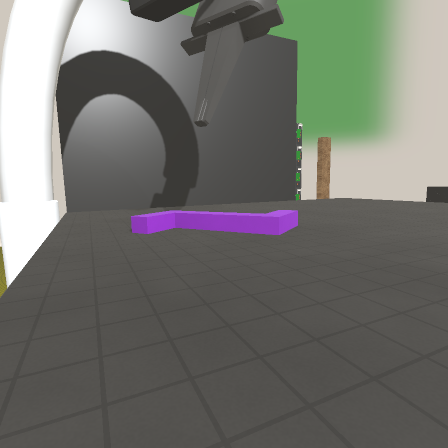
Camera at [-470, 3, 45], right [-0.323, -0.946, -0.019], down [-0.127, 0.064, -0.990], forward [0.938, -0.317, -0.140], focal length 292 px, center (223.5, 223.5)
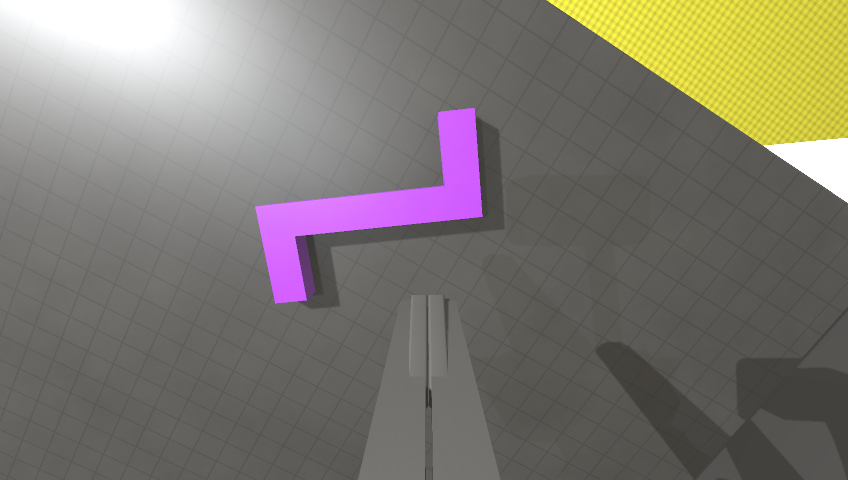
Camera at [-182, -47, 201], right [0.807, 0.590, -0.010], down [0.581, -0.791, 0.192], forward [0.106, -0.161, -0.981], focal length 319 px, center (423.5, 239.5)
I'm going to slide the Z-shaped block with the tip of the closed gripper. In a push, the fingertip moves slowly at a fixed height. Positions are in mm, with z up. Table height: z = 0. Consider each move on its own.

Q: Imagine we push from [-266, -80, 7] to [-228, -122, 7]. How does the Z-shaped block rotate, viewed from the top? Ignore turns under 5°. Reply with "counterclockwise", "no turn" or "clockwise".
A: counterclockwise

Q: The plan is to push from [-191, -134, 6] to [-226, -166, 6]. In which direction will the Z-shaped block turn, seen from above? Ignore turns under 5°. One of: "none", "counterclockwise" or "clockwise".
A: clockwise

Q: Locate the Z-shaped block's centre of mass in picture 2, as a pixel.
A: [371, 210]

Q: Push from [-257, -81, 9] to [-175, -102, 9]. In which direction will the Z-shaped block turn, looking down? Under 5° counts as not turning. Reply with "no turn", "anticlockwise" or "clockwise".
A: anticlockwise

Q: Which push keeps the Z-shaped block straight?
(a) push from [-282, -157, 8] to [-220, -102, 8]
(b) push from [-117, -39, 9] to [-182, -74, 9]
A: (a)

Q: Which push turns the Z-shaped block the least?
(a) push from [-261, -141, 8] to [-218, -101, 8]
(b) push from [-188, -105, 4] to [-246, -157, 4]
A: (a)

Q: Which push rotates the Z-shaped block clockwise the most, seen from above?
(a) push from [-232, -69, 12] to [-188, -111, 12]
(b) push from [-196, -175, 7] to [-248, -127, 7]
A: (b)
